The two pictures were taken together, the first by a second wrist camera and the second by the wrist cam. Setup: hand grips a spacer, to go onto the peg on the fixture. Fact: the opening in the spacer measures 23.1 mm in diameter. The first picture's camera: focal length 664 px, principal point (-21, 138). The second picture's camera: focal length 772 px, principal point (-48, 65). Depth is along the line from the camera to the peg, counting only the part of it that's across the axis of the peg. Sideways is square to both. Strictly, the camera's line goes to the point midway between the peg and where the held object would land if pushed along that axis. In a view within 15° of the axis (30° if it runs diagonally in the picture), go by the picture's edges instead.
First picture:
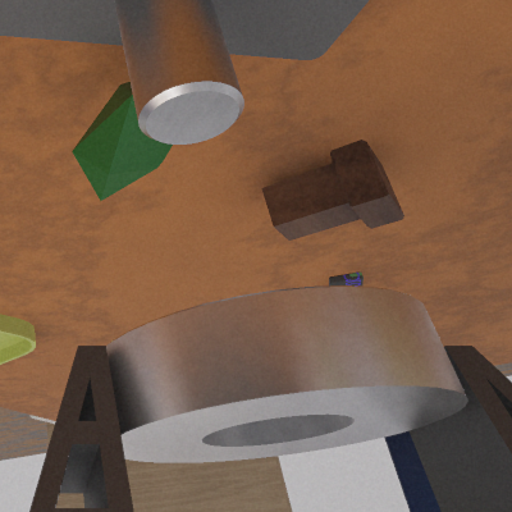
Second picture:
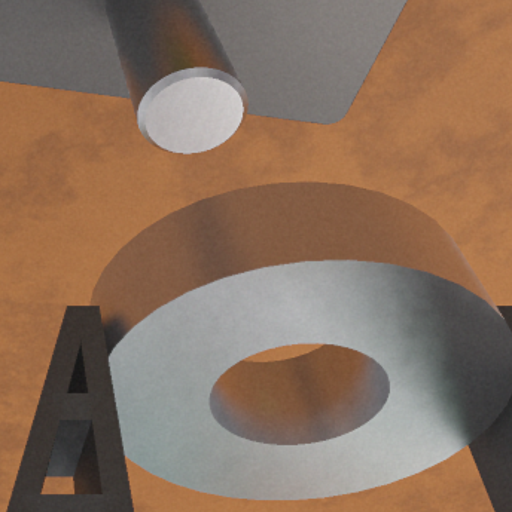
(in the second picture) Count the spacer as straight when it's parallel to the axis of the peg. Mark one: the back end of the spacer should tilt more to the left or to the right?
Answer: right
